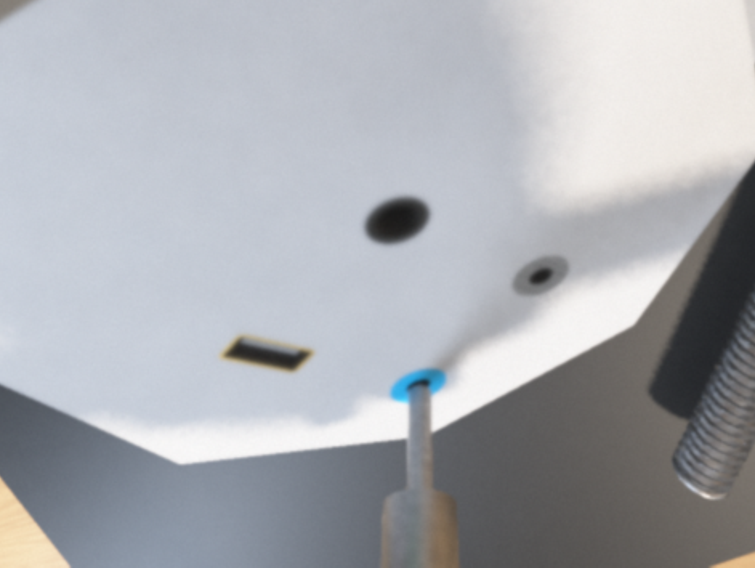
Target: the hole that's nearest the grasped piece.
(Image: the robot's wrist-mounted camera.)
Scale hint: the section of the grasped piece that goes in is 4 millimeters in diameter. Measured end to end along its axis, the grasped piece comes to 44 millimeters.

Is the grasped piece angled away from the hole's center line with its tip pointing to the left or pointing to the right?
Right
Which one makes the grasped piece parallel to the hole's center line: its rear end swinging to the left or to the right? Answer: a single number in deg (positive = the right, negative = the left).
16
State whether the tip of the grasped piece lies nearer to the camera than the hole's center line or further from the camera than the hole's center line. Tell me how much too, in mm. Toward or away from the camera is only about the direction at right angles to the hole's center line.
0 mm
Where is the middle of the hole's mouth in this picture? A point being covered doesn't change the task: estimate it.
(418, 386)
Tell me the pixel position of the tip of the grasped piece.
(419, 388)
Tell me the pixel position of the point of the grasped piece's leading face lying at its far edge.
(421, 393)
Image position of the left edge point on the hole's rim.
(406, 390)
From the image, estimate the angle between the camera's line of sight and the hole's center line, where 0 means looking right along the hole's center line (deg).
62
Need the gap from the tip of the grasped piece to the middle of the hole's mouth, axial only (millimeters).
1
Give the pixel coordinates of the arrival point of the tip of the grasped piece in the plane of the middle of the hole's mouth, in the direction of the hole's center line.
(419, 386)
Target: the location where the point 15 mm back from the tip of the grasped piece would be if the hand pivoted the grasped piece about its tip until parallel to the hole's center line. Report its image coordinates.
(446, 479)
